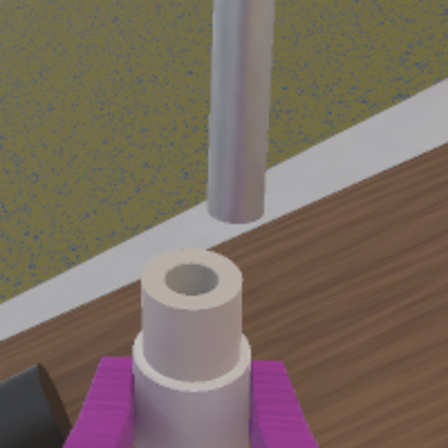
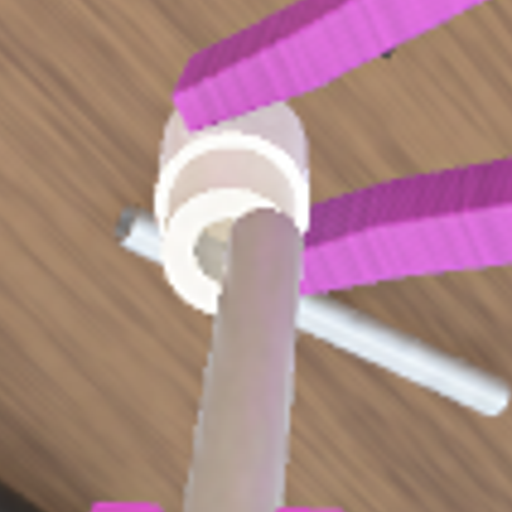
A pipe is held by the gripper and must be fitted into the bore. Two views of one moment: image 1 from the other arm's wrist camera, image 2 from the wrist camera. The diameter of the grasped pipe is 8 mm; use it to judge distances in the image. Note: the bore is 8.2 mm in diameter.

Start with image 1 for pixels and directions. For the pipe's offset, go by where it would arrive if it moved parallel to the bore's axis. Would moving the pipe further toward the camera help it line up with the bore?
No

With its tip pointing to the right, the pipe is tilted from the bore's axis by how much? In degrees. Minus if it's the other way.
-1

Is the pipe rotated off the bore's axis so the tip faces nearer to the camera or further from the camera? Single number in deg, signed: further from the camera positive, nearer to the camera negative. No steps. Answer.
-2
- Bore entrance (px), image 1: (191, 277)
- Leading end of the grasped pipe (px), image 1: (235, 209)
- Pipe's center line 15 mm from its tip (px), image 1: (239, 111)
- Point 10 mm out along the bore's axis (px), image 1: (191, 221)
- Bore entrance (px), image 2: (229, 252)
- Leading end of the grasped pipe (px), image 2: (265, 242)
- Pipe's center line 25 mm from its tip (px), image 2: (252, 349)
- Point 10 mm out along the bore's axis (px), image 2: (228, 290)
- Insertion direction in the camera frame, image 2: [0.08, -0.22, 0.97]
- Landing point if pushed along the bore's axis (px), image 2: (265, 182)
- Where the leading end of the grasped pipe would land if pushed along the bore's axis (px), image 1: (233, 308)
